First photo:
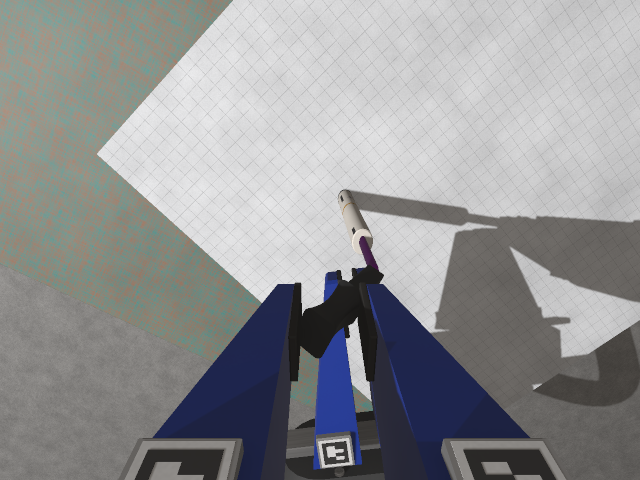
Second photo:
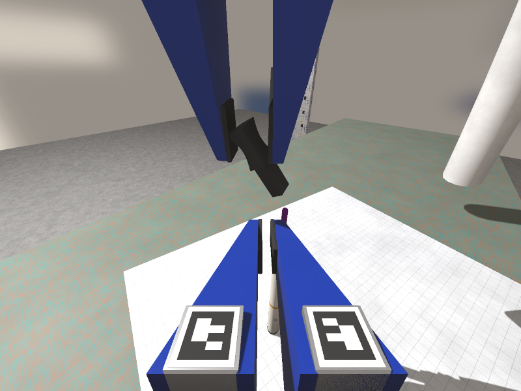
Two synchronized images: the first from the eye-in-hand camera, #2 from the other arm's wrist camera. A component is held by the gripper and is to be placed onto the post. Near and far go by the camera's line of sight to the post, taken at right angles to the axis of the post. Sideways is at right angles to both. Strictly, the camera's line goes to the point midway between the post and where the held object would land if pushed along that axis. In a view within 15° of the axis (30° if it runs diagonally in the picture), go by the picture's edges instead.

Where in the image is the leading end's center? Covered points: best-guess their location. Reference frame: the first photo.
(371, 279)
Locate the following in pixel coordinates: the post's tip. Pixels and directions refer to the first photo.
(374, 271)
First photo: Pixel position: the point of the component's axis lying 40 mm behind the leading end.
(322, 325)
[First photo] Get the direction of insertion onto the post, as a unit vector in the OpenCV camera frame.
[-0.03, -0.33, 0.94]
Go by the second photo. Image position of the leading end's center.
(280, 190)
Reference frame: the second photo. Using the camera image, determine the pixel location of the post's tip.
(285, 210)
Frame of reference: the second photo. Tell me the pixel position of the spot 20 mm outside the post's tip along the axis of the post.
(287, 184)
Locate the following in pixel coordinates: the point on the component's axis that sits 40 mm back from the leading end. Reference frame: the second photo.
(246, 135)
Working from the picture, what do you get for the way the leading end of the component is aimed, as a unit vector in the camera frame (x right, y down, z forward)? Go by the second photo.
[0.52, 0.75, 0.41]
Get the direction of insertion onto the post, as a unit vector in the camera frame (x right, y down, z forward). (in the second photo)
[-0.02, 0.85, 0.53]
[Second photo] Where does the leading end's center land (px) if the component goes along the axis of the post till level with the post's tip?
(279, 208)
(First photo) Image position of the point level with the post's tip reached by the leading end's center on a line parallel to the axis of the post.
(366, 266)
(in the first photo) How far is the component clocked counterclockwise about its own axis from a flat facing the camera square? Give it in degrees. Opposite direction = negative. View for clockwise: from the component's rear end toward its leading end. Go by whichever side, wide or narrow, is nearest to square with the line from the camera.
14
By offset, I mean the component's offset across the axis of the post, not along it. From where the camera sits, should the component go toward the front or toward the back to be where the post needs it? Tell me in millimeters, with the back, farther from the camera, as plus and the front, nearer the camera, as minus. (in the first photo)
+3.6 mm
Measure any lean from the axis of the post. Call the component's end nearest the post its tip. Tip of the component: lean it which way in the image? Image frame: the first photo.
Left
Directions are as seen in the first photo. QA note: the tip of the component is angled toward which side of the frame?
Right
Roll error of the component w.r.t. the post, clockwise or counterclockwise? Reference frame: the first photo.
clockwise
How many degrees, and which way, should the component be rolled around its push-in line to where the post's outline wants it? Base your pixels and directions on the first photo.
24° counterclockwise.
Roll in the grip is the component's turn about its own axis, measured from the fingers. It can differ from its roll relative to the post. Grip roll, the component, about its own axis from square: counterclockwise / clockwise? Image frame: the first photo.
clockwise
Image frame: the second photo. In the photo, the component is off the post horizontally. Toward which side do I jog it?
The right side
